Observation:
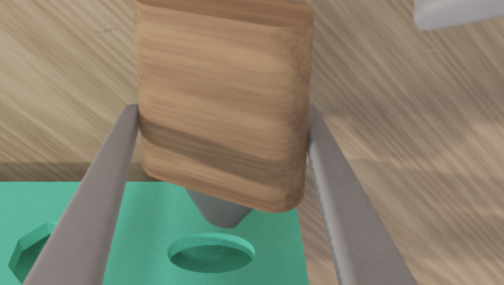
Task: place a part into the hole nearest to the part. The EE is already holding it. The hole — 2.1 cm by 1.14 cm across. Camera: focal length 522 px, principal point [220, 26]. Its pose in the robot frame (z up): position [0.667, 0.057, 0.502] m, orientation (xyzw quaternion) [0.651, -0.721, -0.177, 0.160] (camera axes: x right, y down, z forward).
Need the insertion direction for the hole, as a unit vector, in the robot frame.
[-0.99, 0.10, 0.00]
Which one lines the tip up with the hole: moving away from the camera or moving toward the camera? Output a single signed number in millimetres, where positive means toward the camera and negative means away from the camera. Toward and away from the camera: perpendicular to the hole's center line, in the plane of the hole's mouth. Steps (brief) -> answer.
Tip at [220, 220], hole at [211, 252]
Gap along the axis ≈ 6.4 mm
Pushed straight in, it lands at [220, 239]
Its miss has a component of 13.1 px away from the camera
Scale that way ≈ 3.44 px/mm
Offset = 13.1 / 3.44 = 3.8 mm
Answer: 3.8
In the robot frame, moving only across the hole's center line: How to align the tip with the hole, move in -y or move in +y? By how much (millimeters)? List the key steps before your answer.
Move right ≈ -2.3 mm, along [-0.10, -0.99, -0.01]
Move away from the camera ≈ -3.8 mm, along [0.00, 0.01, -1.00]
y: -2.3 × -0.99 + -3.8 × 0.01 = 2.2 mm
Answer: 2.2 mm +y
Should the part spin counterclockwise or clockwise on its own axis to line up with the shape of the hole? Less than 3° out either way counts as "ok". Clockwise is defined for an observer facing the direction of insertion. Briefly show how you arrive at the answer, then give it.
Across its tip, its midline runs from [204, 215] to [236, 225]
Matched to the hole, that would run from [202, 220] to [237, 220]
So it's rolled about 23° clockwise
Answer: counterclockwise
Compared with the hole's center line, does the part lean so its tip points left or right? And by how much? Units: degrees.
0°
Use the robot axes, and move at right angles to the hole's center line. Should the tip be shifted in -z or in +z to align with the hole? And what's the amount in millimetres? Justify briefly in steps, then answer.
Move right ≈ -2.3 mm, along [-0.10, -0.99, -0.01]
Move away from the camera ≈ -3.8 mm, along [0.00, 0.01, -1.00]
z: -2.3 × -0.01 + -3.8 × -1.0 = 3.8 mm
Answer: 3.8 mm +z
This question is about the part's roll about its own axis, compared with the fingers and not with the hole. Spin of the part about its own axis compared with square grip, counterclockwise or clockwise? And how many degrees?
23° clockwise
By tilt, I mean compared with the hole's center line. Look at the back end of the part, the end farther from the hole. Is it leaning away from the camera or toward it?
Away
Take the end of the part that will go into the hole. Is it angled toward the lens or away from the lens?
Toward the lens
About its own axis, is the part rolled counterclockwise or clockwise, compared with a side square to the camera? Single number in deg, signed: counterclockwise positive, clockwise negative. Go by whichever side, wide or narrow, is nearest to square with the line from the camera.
-23
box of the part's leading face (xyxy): [203, 212, 237, 228]
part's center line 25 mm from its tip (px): [220, 134]
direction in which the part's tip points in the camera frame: [0.00, 0.91, 0.42]
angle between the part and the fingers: 90°
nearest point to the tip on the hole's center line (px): [210, 233]
